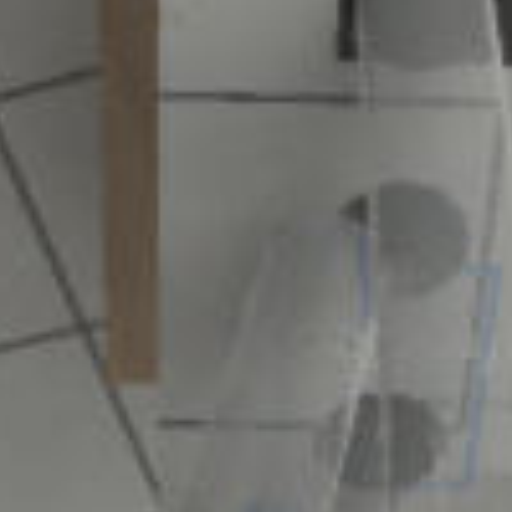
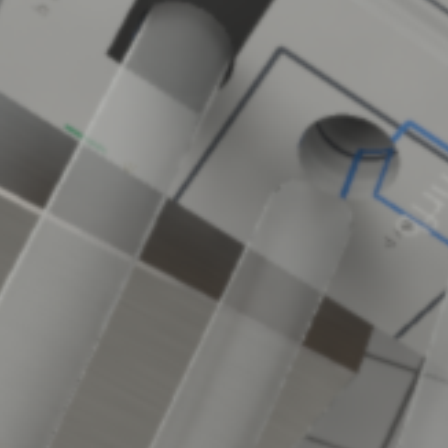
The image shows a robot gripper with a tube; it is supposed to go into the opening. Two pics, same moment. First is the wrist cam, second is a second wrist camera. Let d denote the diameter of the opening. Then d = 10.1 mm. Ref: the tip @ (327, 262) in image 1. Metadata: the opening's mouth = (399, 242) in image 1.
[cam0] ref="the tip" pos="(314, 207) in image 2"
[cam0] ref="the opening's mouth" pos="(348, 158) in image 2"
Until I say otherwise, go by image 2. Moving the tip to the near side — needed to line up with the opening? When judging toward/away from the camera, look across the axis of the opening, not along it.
Yes
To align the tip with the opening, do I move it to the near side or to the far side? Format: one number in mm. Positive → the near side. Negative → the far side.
5.0
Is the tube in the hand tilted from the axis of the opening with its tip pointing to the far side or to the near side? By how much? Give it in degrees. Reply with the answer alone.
Near side, 11°
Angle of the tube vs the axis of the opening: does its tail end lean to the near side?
No
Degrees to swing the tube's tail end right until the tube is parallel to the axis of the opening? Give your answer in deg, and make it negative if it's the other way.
3
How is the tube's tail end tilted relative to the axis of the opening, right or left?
Left
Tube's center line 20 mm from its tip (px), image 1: (275, 445)
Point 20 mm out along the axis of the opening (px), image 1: (414, 427)
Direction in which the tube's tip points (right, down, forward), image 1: [0.19, -0.72, 0.66]
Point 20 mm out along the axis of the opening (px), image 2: (291, 306)
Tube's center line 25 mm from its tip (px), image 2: (217, 416)
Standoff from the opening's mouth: 2.6 mm
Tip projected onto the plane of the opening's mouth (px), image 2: (320, 190)
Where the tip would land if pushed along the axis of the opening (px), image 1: (327, 240)
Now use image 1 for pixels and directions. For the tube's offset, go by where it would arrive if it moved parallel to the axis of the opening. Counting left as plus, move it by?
-5.1 mm
